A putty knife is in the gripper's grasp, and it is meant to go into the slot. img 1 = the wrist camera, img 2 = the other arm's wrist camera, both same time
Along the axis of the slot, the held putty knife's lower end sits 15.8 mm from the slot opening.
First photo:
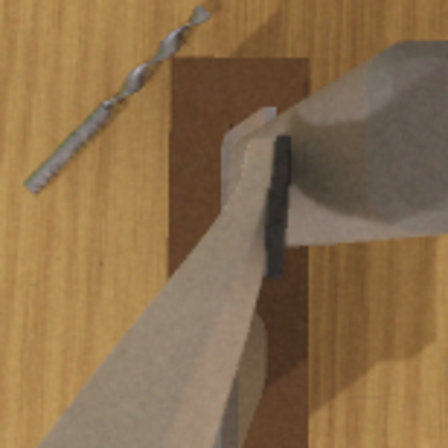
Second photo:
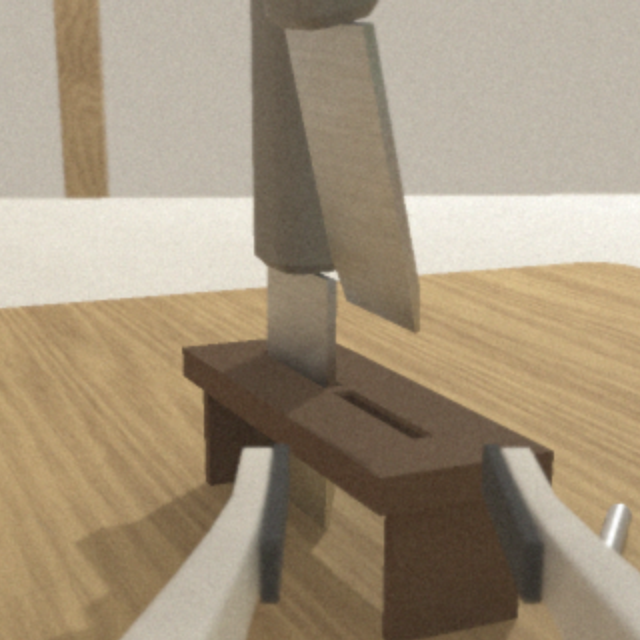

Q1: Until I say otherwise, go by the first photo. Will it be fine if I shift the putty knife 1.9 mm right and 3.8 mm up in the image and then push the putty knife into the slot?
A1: No. Swing the putty knife's back end 13.6° left, pivoting on its tip. Then make that move, and guide it straight in.
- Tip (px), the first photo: x=223, y=206
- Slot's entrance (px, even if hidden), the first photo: x=238, y=190
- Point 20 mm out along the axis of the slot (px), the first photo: x=231, y=186
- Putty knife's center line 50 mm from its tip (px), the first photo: x=272, y=190
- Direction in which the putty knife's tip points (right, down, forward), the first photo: [-0.23, 0.08, 0.97]
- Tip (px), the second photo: x=381, y=315
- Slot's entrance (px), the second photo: x=380, y=412
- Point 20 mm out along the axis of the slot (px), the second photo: x=382, y=296
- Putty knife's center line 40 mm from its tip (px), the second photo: x=335, y=75
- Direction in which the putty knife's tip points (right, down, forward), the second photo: [0.20, 0.87, 0.44]
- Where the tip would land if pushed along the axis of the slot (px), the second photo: x=380, y=405
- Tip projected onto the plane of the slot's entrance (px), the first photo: x=229, y=208
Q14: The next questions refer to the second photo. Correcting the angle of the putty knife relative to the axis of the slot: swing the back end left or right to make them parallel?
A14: Right
